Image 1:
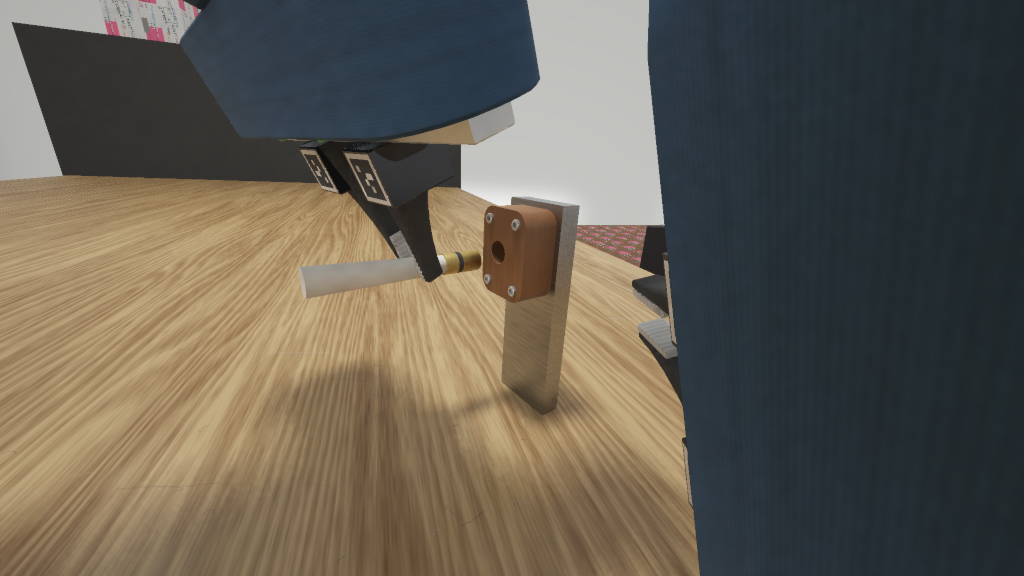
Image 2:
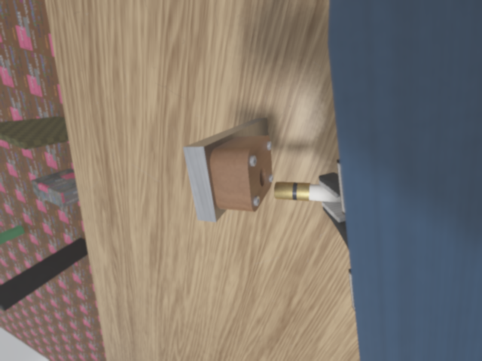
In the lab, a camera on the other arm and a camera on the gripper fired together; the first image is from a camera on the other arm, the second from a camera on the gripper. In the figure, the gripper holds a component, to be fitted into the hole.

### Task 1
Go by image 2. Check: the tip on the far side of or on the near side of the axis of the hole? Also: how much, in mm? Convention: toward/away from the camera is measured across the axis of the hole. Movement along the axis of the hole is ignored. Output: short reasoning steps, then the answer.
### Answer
Image 2: tip at [275, 190], hole at [262, 176]
Image 1: tip at [476, 259], hole at [497, 252]
Let g be the gap along the axis, d the offset away from image 2's camera, and s the offset downward in image 2
s ≈ 6.7 mm
In image 2 it looks 7.1 mm out along the axis: 0.96 g + 0.27 d - 0.01 s = 7.1
In image 1 it looks 2.2 mm across the axis (down is positive): 0.77 d - 0.64 s = 2.2
Solving: g = 5.1 mm, d = 8.4 mm
So: 8.4 mm to the far side
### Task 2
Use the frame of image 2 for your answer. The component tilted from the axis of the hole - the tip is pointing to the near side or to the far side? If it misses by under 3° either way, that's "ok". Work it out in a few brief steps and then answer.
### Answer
If it were straight, the component would be seen about 78° from end-on
It's seen about 78° from end-on
Its tail end leans 78 - 78 = 0°
So: ok
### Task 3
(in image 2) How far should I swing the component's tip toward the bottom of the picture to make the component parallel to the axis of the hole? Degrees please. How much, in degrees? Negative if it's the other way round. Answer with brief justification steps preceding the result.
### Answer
Tip at [275, 190]
20 mm back along its center line: [316, 192]
If it were straight, that would be at [316, 192]
The difference has a component of 0.0 px toward the top of the picture
At about 2.04 px/mm, that's 0.0 / 2.04 = 0.0 mm
Its tail end leans asin(0.0 / 20) = 0° that way
So: 0
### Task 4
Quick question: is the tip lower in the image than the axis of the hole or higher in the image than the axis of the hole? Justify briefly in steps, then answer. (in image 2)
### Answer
Tip at [275, 190], hole at [262, 176]
Gap along the axis ≈ 5.0 mm
Pushed straight in, it lands at [266, 189]
Its miss has a component of 13.0 px toward the bottom of the picture
Scale that way ≈ 1.96 px/mm
Offset = 13.0 / 1.96 = 6.6 mm
So: Lower
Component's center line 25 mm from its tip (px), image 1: [424, 266]
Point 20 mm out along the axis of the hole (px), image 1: [457, 257]
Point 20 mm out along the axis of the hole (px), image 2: [304, 177]
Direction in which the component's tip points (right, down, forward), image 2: [-0.94, -0.04, 0.34]
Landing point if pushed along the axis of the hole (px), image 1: [485, 258]
